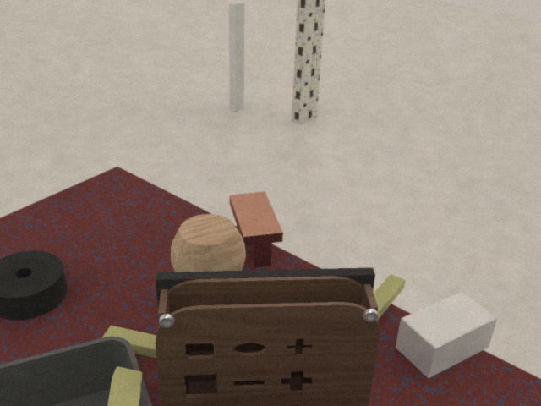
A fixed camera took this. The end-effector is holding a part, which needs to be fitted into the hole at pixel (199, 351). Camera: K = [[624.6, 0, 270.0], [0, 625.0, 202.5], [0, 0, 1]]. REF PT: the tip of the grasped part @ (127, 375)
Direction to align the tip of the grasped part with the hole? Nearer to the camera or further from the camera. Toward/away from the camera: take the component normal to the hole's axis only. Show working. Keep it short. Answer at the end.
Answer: Leading end at (127, 375), hole at (199, 351)
Gap along the axis ≈ 10.7 mm
Pushed straight in, it lands at (130, 356)
Its miss has a component of 9.2 px further from the camera
Scale that way ≈ 1.72 px/mm
Offset = 9.2 / 1.72 = 5.3 mm
Final answer: nearer
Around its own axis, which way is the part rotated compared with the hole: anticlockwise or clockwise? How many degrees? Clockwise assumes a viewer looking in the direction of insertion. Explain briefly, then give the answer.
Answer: Across its leading end, its midline runs from (114, 372) to (140, 378)
Matched to the hole, that would run from (113, 376) to (140, 374)
So it's rolled about 22° clockwise
Final answer: 22° clockwise
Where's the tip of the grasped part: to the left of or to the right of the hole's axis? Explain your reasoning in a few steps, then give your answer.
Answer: Leading end at (127, 375), hole at (199, 351)
Gap along the axis ≈ 10.7 mm
Pushed straight in, it lands at (130, 356)
Its miss has a component of 68.3 px to the left
Scale that way ≈ 2.4 px/mm
Offset = 68.3 / 2.4 = 28.5 mm
Final answer: left
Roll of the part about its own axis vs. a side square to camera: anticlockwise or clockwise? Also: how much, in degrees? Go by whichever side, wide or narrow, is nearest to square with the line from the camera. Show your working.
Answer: Across its leading end, its midline runs from (114, 372) to (140, 378)
Square to the camera, that would run from (113, 374) to (140, 376)
So it's rolled about 12° clockwise
Final answer: 12° clockwise
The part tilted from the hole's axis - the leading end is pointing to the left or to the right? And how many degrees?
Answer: 1° left
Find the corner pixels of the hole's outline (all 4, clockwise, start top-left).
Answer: (184, 344), (213, 343), (213, 358), (185, 359)
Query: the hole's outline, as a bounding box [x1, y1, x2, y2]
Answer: [184, 343, 213, 359]
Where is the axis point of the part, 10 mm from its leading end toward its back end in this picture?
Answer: (124, 394)
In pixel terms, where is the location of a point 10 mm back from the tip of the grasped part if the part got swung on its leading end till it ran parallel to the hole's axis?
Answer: (124, 394)
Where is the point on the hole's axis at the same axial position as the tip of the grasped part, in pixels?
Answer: (198, 370)
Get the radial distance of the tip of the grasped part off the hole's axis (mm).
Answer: 29.0
